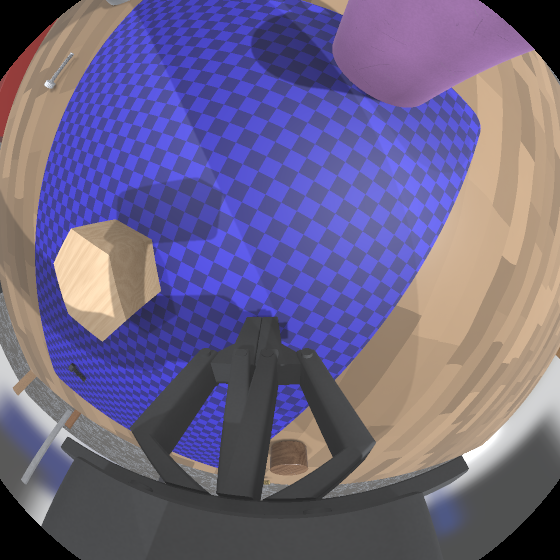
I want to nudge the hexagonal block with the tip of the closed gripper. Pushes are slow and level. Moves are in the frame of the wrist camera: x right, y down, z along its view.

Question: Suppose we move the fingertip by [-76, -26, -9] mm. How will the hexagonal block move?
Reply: It slides along with almost no turn.

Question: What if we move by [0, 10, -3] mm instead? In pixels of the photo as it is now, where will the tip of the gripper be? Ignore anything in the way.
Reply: [262, 345]

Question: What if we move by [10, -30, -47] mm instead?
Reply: [282, 264]

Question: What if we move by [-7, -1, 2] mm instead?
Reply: [249, 323]

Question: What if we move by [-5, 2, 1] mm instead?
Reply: [253, 329]
